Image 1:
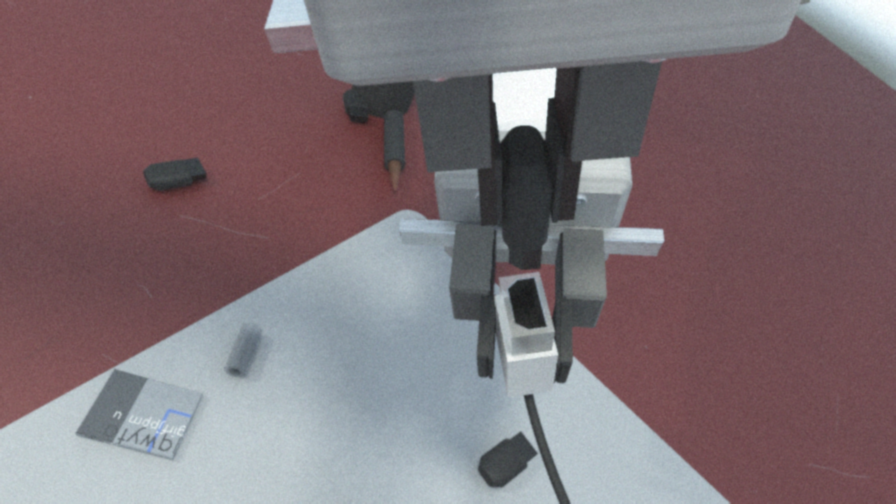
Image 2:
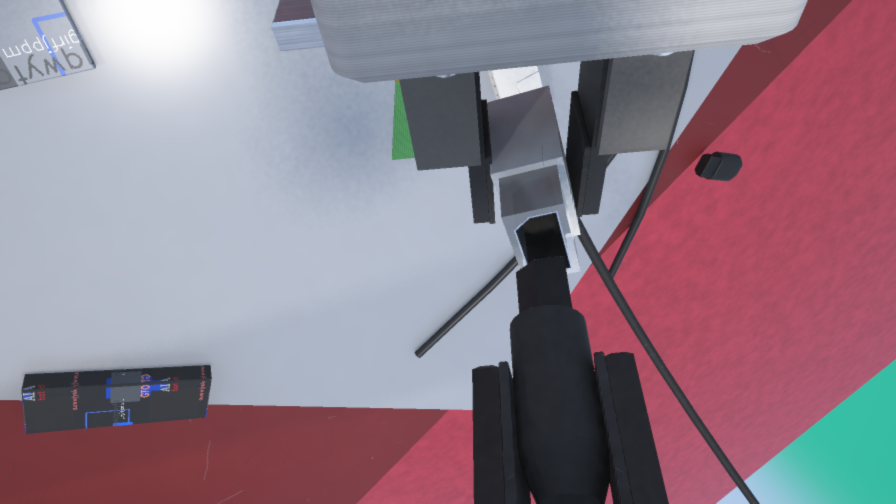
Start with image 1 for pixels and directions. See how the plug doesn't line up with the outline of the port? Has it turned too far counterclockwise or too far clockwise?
clockwise
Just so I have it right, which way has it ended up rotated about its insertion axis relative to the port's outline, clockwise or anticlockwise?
Clockwise
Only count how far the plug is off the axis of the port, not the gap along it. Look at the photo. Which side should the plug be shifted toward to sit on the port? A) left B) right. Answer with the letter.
B
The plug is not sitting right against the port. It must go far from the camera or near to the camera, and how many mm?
Near to the camera, by 8.2 mm.
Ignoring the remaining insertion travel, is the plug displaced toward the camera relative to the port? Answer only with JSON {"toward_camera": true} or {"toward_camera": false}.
{"toward_camera": false}
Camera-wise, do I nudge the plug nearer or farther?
nearer
